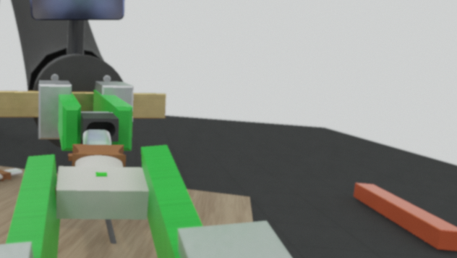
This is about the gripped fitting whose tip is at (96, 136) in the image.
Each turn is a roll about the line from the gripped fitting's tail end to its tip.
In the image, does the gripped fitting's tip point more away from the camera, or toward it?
Away
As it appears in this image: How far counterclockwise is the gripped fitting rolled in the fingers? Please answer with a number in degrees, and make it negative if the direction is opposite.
-6
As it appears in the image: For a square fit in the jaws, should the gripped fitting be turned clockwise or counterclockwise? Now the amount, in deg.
Counterclockwise, 6°
